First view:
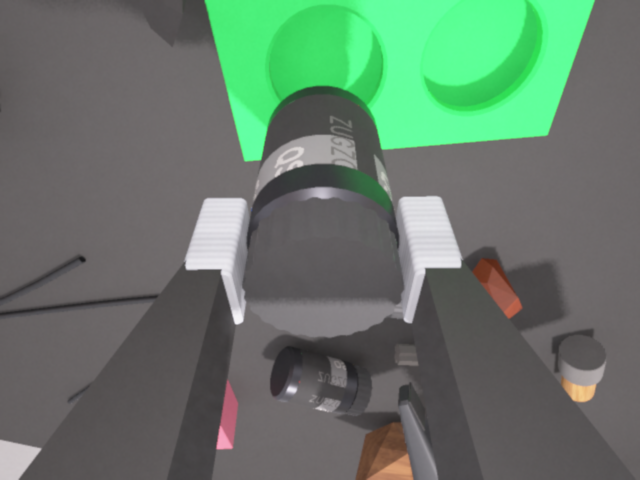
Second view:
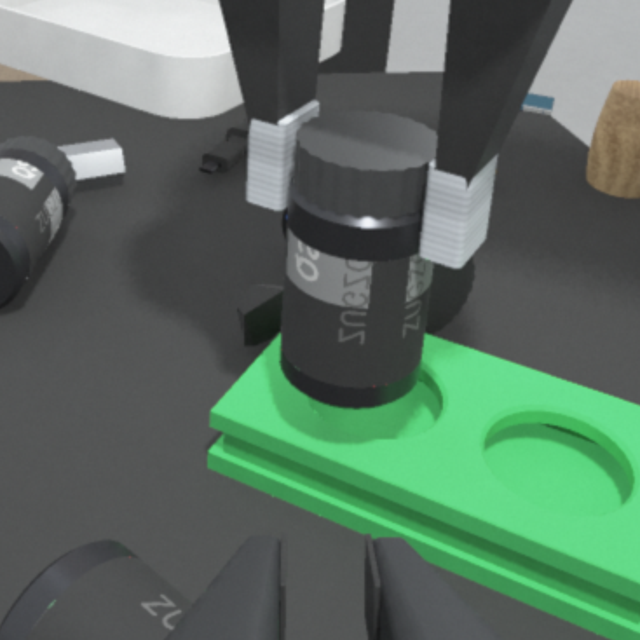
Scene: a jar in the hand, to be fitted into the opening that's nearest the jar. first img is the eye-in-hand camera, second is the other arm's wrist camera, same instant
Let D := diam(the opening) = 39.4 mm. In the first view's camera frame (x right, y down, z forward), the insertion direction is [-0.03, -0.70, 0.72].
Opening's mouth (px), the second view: (374, 388)
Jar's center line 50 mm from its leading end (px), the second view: (363, 201)
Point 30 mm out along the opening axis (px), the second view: (387, 299)
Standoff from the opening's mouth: 15.7 mm
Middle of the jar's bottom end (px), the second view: (349, 368)
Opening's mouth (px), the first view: (326, 73)
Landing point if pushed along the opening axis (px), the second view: (343, 415)
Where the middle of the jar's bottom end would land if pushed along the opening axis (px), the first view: (320, 115)

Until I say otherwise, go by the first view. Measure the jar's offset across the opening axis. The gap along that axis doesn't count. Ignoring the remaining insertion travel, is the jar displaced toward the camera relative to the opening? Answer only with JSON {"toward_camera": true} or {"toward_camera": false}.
{"toward_camera": false}

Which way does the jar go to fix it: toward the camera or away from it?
Toward the camera, 15.1 mm.
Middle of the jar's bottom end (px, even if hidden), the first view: (322, 136)
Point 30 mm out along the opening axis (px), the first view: (330, 114)

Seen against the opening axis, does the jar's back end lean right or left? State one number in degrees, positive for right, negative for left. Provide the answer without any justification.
-2

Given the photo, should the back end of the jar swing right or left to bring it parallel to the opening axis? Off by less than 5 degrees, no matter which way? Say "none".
none

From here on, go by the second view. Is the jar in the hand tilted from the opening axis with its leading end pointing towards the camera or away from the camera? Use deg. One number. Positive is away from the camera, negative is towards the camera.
0

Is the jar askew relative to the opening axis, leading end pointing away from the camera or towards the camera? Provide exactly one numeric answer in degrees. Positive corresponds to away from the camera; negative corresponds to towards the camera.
0
